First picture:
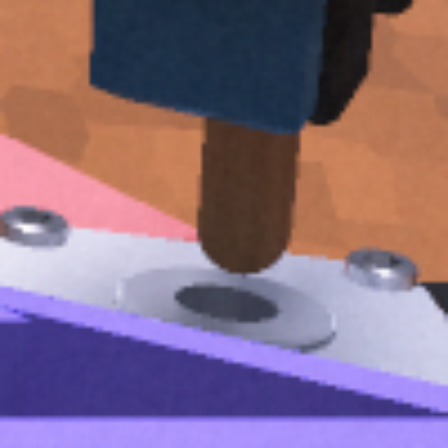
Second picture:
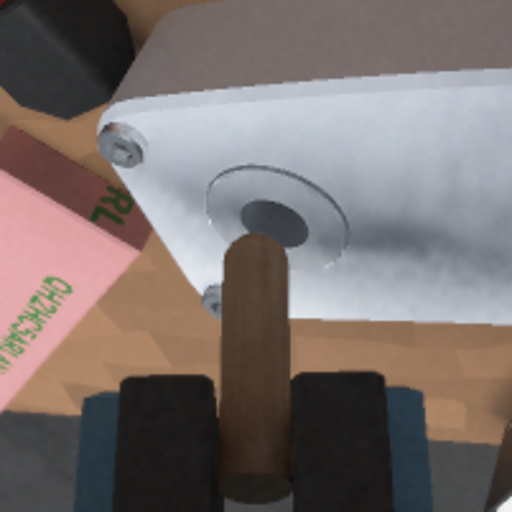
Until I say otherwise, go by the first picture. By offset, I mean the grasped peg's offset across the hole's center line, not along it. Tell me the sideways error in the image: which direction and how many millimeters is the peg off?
Right, 0.6 mm

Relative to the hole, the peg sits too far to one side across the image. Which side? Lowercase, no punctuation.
right

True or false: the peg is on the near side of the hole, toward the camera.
False

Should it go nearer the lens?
Yes

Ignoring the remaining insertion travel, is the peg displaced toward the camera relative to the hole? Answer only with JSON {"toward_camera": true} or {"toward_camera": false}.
{"toward_camera": false}

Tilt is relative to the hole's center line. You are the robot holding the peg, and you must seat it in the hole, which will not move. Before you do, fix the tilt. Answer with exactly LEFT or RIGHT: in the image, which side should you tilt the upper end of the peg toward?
RIGHT

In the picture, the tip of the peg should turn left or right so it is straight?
left

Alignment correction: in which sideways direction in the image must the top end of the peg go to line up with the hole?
Right

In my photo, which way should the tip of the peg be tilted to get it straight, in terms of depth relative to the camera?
Toward the camera
